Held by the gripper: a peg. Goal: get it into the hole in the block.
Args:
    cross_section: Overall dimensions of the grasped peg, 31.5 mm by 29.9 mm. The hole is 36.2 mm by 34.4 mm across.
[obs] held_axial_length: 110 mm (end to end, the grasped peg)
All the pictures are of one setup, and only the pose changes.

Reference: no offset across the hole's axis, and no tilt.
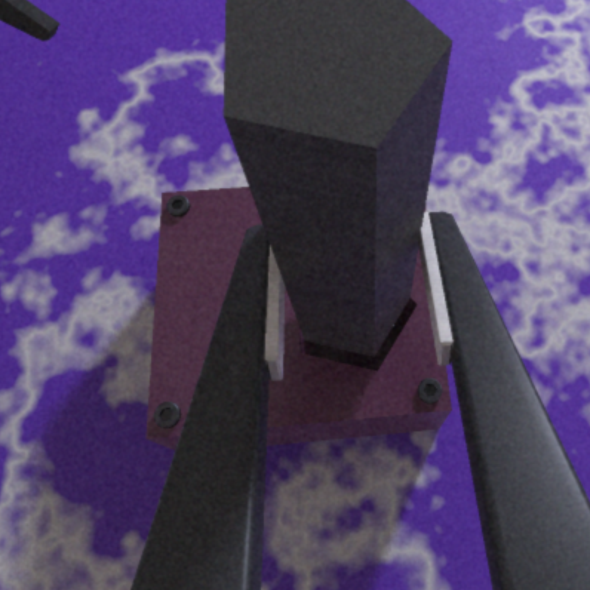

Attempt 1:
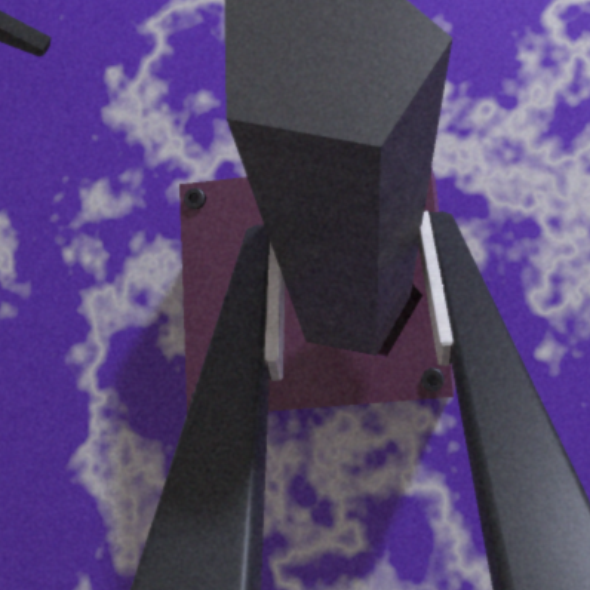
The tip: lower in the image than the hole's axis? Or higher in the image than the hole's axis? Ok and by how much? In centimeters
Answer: Lower, 0.05 cm

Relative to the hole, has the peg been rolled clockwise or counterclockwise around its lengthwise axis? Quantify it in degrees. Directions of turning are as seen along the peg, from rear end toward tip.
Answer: Counterclockwise, 2.7 deg

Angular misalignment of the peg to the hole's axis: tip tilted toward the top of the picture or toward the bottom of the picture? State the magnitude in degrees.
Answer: Down, 16.9 deg

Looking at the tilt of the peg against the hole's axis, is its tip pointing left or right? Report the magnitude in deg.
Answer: Left, 7.7 deg

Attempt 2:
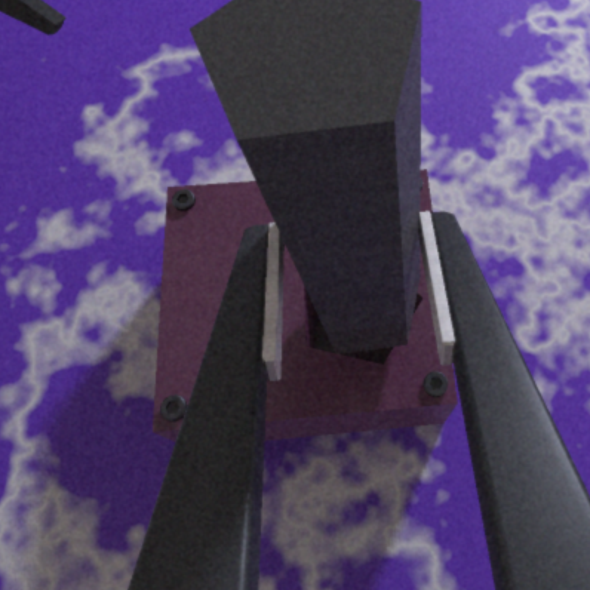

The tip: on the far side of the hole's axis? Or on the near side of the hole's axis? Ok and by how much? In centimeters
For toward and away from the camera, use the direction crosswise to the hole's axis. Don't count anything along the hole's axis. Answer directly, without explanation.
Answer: Near side, 0.19 cm

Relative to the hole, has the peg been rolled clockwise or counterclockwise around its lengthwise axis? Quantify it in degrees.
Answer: Counterclockwise, 19.8 deg

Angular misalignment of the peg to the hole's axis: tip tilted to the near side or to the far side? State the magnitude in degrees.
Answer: Near side, 0.5 deg

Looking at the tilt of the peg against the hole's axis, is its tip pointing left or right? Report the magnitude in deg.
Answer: Right, 3.5 deg

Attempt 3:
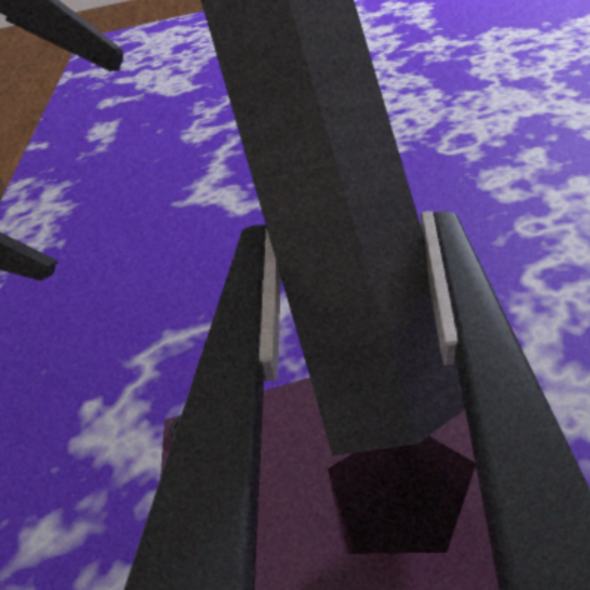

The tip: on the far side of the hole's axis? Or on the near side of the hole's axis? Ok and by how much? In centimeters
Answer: Far side, 0.03 cm

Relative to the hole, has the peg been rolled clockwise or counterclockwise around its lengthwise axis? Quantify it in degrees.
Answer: Clockwise, 11.7 deg

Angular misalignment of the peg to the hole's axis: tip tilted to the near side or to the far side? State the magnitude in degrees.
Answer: Near side, 33.7 deg

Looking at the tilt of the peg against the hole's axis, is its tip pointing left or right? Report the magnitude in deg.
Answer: Right, 3.3 deg

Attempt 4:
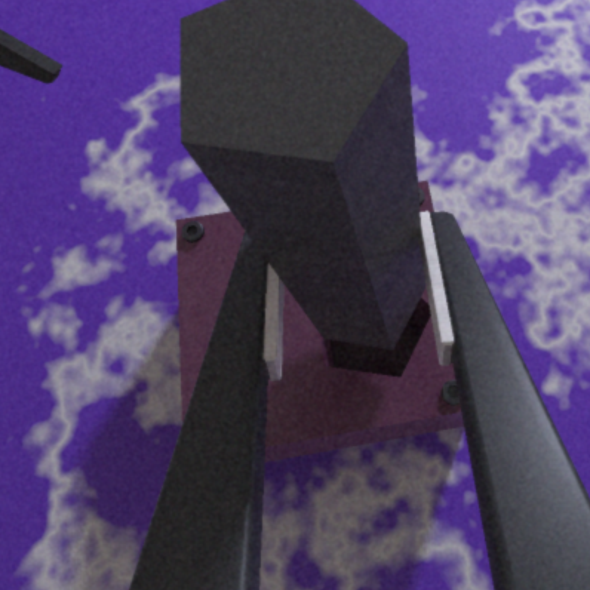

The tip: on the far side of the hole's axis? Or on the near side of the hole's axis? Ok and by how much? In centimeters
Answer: Far side, 0.29 cm

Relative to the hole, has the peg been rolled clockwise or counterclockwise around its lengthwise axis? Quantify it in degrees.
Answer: Clockwise, 1.6 deg

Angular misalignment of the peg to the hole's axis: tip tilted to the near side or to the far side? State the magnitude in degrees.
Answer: Far side, 0.5 deg

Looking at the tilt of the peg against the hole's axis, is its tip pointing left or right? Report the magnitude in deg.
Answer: Right, 2.9 deg

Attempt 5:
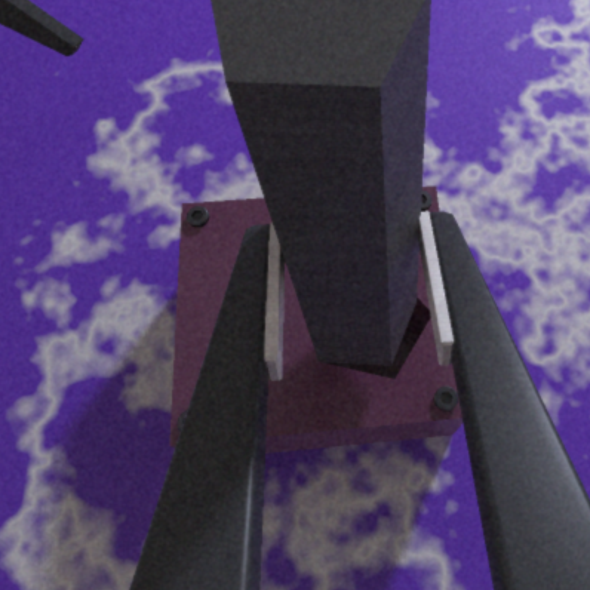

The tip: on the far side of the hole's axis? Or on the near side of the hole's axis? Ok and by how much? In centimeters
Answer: Near side, 0.28 cm

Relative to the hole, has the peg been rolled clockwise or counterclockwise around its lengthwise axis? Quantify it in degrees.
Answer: Counterclockwise, 9.6 deg

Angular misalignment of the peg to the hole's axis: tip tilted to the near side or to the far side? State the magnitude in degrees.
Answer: Near side, 5.7 deg

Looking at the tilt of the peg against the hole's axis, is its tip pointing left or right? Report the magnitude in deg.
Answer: Right, 1.9 deg

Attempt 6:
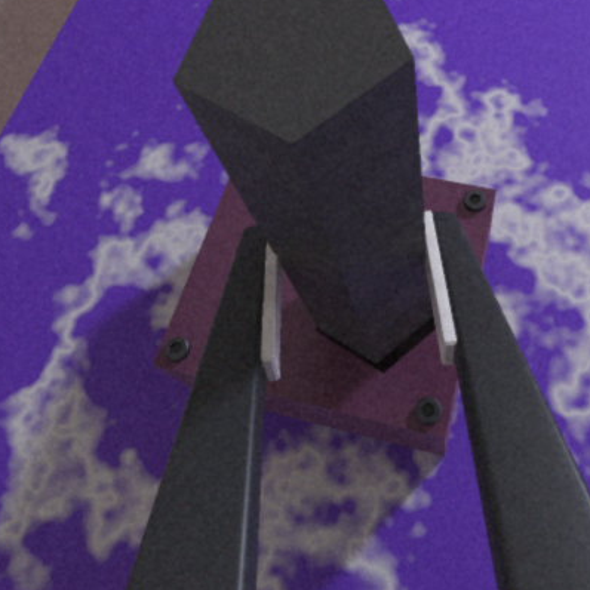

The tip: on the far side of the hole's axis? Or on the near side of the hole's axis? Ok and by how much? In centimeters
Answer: Far side, 0.05 cm

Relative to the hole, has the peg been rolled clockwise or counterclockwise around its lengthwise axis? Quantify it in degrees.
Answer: 0.0 deg

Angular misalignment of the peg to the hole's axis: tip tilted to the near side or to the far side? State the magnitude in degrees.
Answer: Near side, 0.1 deg

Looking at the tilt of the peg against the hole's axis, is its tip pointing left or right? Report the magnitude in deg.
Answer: Right, 0.1 deg
